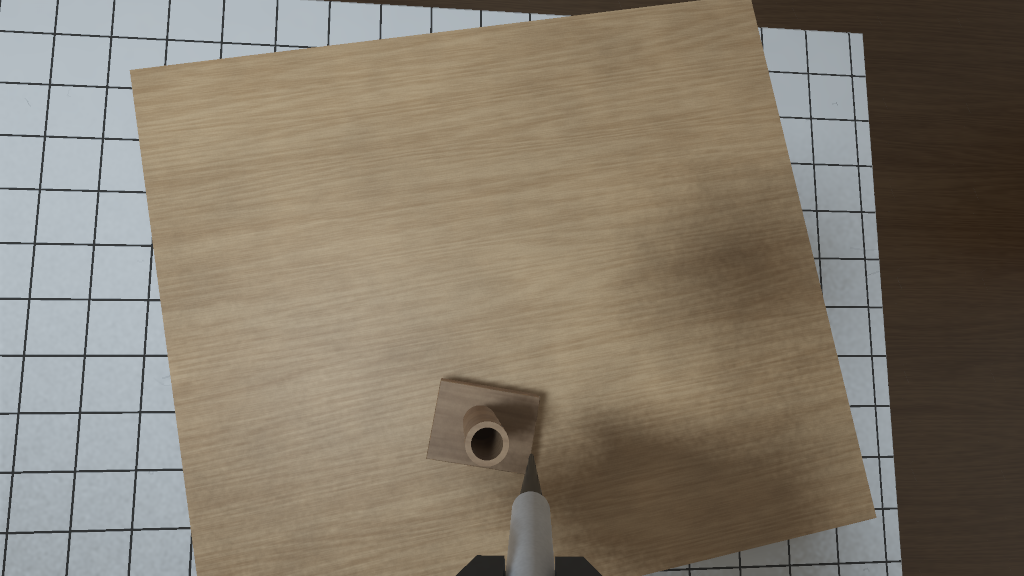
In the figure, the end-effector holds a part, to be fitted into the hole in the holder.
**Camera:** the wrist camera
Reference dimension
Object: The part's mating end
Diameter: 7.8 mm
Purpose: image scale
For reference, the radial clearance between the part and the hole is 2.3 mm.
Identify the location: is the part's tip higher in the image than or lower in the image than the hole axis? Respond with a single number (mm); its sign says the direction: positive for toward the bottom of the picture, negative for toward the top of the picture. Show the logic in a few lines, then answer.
Tip at [531, 455], hole at [487, 443]
Gap along the axis ≈ 9.8 mm
Pushed straight in, it lands at [527, 450]
Its miss has a component of 7.4 px toward the bottom of the picture
Scale that way ≈ 2.69 px/mm
Offset = 7.4 / 2.69 = 2.8 mm
Final answer: 2.8

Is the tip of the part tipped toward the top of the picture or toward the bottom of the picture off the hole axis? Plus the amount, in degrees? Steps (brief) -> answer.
Tip at [531, 455]
50 mm back along its center line: [530, 514]
If it were straight, that would be at [558, 493]
The difference has a component of 21.4 px toward the bottom of the picture
At about 3.87 px/mm, that's 21.4 / 3.87 = 5.5 mm
Its rear end leans asin(5.5 / 50) = 6° that way, so its tip points toward the top of the picture
Final answer: up, 6°

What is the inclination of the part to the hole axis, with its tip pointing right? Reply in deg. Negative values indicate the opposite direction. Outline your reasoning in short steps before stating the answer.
Tip at [531, 455]
50 mm back along its center line: [530, 514]
If it were straight, that would be at [558, 493]
The difference has a component of 27.5 px left
At about 3.7 px/mm, that's 27.5 / 3.7 = 7.4 mm
Its rear end leans asin(7.4 / 50) = 9° that way, so its tip points right
Final answer: 9

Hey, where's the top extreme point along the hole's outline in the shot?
[487, 427]

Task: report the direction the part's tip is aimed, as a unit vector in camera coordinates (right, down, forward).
[0.06, -0.01, 1.00]

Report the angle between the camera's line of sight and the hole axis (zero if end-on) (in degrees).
11°

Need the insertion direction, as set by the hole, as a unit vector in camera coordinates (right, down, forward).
[-0.09, 0.10, 0.99]

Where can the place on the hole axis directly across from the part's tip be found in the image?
[488, 448]
